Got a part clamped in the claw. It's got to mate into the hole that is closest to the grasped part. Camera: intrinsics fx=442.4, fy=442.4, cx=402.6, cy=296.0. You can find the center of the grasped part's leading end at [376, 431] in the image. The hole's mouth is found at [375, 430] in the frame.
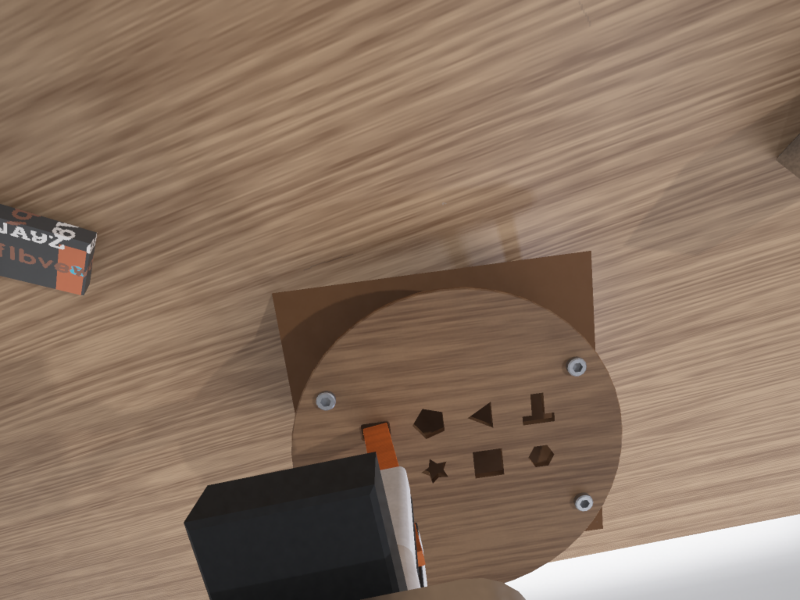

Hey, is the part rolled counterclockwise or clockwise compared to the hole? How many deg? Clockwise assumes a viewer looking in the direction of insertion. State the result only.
4° counterclockwise
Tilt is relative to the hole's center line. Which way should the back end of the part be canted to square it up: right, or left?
It should be canted left.
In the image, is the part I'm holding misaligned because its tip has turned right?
No
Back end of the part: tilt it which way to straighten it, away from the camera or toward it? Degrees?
Toward the camera, 4°
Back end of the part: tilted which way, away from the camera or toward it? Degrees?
Away from the camera, 4°
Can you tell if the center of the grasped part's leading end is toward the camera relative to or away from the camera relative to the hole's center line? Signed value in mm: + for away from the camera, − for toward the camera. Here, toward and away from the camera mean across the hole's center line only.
0
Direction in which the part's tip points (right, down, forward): [-0.19, -0.28, 0.94]
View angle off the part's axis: 34°
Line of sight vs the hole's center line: 28°
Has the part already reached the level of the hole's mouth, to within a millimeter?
Yes
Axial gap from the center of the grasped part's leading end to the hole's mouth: 1 mm
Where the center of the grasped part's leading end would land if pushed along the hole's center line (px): [376, 429]
